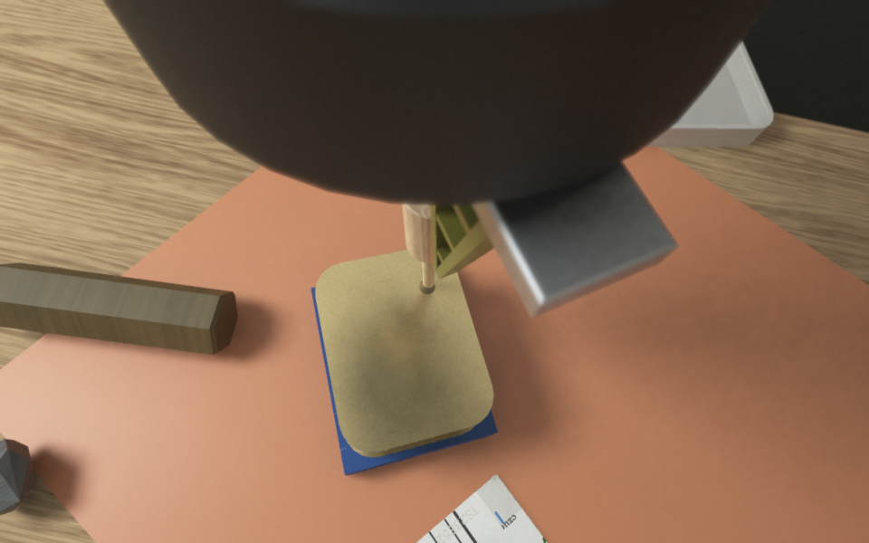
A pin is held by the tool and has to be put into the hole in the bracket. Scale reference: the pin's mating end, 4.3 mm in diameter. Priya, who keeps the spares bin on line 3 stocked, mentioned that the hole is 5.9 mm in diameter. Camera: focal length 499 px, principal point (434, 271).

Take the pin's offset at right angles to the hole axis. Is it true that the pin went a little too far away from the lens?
Yes
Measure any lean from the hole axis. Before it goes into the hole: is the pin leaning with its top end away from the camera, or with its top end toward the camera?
toward
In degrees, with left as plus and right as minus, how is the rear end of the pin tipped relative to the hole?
+3°
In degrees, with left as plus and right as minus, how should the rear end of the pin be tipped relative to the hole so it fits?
-3°
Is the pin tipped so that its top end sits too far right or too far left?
left
